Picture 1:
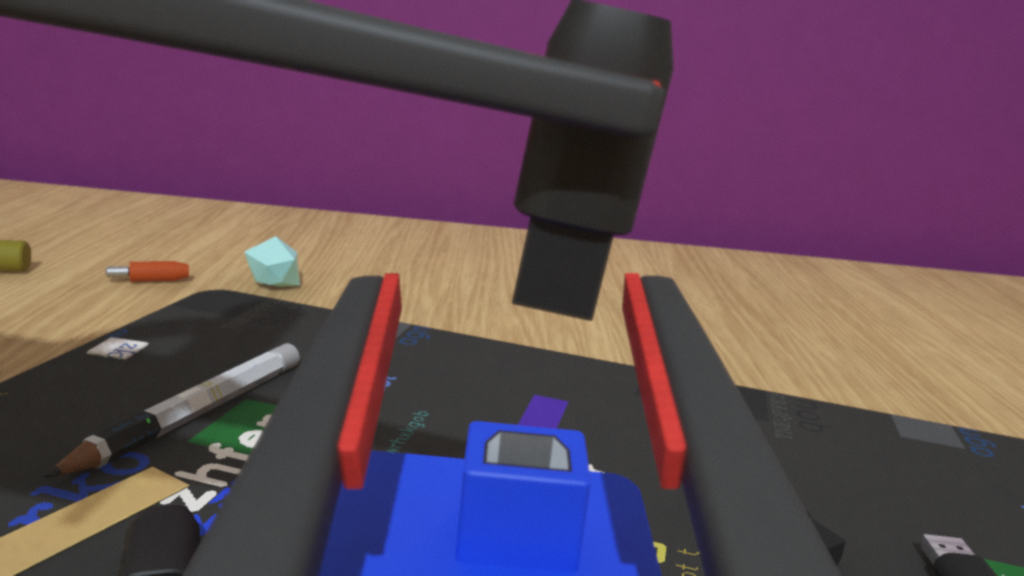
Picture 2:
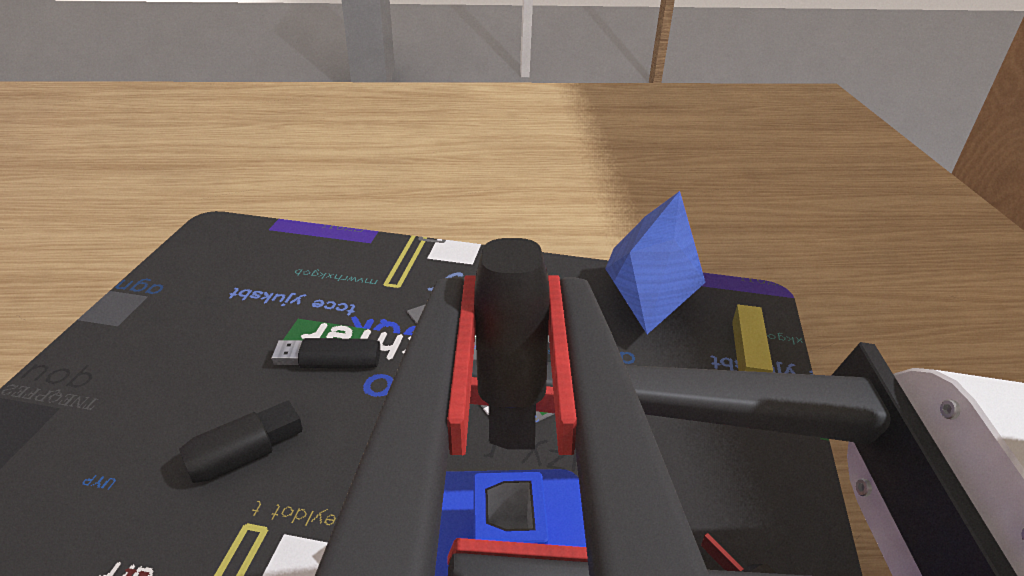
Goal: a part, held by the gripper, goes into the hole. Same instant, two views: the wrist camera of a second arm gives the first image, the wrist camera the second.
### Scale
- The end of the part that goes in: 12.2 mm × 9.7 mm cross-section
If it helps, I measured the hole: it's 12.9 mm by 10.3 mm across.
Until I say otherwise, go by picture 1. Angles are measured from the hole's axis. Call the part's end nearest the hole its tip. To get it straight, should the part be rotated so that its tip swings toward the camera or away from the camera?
Away from the camera
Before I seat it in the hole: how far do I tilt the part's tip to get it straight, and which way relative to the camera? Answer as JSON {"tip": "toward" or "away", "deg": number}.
{"tip": "away", "deg": 1.7}
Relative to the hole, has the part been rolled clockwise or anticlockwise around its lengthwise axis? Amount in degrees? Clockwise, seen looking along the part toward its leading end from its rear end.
2.9° clockwise
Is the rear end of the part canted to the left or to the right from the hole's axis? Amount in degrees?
6.0° right
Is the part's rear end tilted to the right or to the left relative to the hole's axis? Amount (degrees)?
6.0° right
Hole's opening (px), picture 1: [527, 449]
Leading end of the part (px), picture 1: [552, 303]
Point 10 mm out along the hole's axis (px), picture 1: [533, 393]
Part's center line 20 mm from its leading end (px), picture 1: [581, 176]
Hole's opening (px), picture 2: [509, 505]
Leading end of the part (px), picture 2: [511, 430]
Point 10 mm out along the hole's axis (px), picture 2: [510, 478]
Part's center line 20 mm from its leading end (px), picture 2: [511, 356]
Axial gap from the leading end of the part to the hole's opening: 25.3 mm
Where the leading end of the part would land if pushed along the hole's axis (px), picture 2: [509, 501]
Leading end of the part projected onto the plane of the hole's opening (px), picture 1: [534, 450]
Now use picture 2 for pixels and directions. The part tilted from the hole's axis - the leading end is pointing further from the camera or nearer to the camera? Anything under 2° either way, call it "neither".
Nearer
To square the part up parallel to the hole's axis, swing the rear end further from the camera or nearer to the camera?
Nearer
